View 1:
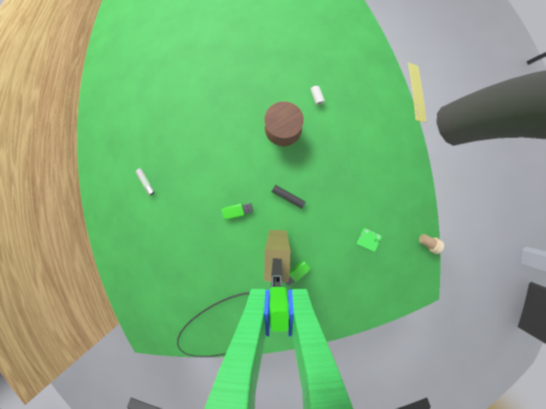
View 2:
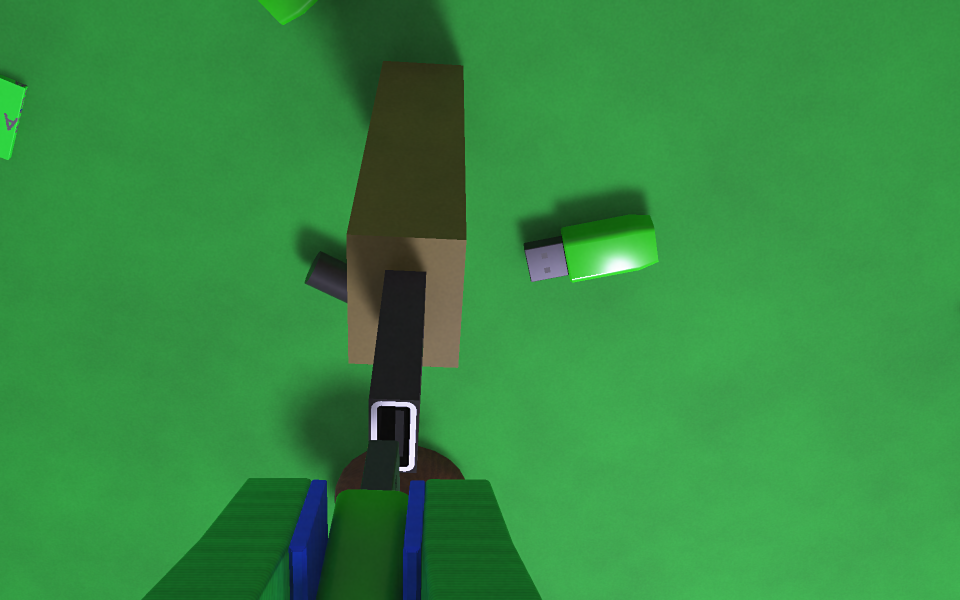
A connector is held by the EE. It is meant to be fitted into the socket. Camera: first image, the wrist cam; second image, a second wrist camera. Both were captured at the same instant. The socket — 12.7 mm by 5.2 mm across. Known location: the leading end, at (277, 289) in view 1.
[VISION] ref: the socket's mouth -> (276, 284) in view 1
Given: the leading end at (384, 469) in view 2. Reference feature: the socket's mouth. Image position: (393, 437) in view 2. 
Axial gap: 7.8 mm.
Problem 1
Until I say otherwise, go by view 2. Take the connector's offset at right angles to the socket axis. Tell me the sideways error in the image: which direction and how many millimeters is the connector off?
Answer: Left, 0.8 mm
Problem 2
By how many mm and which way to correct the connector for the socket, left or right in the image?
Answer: 0.8 mm right
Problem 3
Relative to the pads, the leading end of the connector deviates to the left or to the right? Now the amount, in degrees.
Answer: 2° right
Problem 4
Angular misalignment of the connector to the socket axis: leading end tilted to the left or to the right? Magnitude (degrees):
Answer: 2° right
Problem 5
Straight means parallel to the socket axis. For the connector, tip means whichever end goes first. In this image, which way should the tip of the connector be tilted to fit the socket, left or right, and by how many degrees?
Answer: Left, 2 degrees
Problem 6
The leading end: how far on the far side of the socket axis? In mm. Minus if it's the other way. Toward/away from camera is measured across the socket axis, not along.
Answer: -0.3
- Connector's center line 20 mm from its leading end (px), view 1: (278, 303)
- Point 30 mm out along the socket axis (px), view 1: (275, 305)
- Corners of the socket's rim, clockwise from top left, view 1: (273, 276), (280, 276), (279, 292), (272, 292)
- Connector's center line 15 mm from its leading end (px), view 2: (373, 544)
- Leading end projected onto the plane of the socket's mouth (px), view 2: (388, 435)
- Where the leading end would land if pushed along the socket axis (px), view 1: (277, 284)
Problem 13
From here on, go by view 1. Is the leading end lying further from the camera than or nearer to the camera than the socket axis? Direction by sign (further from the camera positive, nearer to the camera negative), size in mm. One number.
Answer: 0.4
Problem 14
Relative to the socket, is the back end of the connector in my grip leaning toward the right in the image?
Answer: Yes
